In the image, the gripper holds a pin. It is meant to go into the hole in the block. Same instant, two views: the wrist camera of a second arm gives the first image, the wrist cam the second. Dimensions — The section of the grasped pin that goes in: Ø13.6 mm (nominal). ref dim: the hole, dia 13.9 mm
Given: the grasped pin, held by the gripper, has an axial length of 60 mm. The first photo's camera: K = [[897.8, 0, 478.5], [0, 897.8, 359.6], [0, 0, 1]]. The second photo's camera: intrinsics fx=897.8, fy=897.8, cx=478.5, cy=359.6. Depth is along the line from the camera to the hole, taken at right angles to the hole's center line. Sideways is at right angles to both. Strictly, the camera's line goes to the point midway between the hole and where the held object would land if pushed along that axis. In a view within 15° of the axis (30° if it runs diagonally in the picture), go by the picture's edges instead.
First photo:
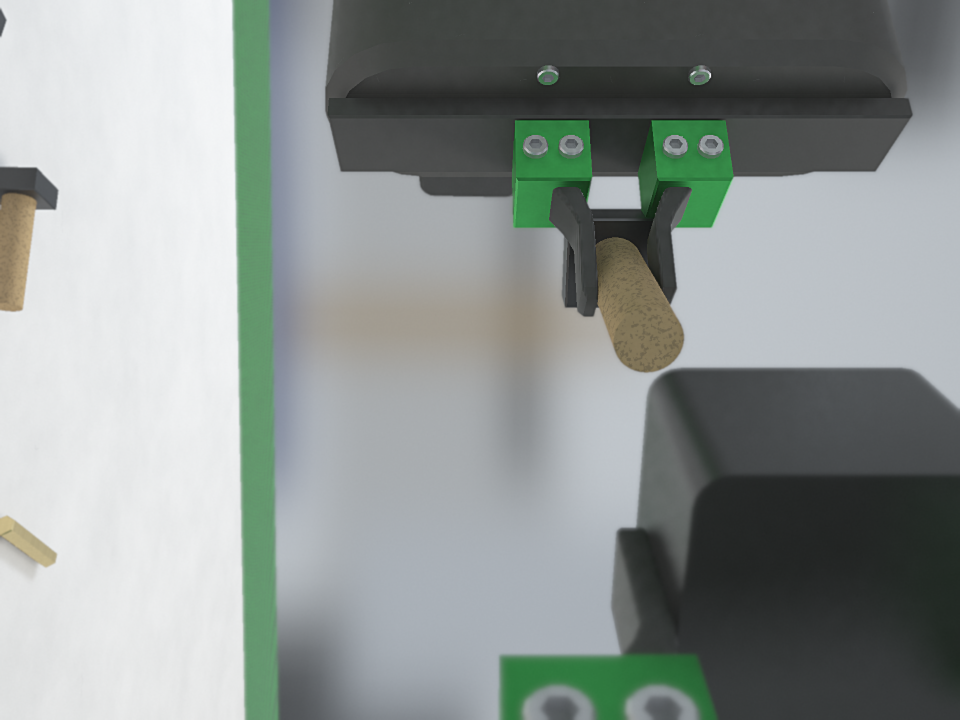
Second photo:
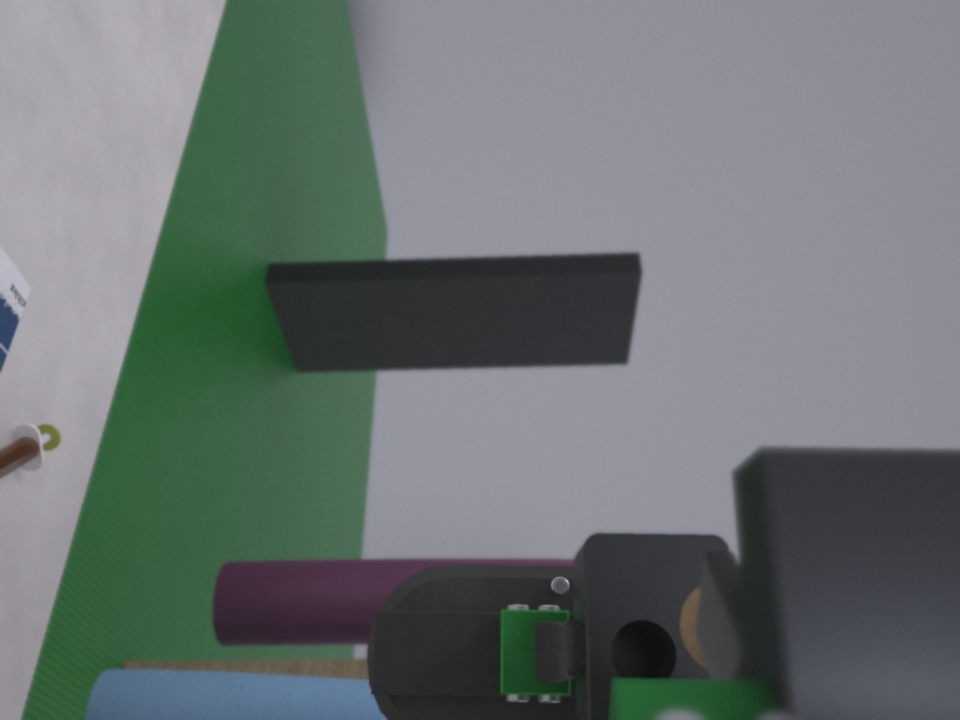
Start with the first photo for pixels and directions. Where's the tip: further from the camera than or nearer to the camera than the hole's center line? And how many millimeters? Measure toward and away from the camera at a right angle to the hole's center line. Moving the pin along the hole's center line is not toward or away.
further, 1.7 mm
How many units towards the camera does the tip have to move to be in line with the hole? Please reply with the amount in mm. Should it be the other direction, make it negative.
1.7
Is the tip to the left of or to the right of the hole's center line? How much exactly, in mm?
right, 0.3 mm
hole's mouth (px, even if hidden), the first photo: (733, 527)
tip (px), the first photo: (648, 340)
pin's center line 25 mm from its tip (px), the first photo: (628, 297)
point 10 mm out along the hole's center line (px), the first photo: (714, 485)
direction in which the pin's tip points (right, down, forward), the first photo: [0.00, 0.39, -0.92]
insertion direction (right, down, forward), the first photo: [0.00, 0.39, -0.92]
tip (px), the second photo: (727, 627)
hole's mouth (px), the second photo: (643, 653)
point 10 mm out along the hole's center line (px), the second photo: (652, 651)
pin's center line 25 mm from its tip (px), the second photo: (781, 613)
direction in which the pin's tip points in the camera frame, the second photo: [0.00, 0.34, 0.94]
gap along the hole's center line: 65.4 mm
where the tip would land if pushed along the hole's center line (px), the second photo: (648, 647)
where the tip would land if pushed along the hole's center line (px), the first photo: (740, 536)
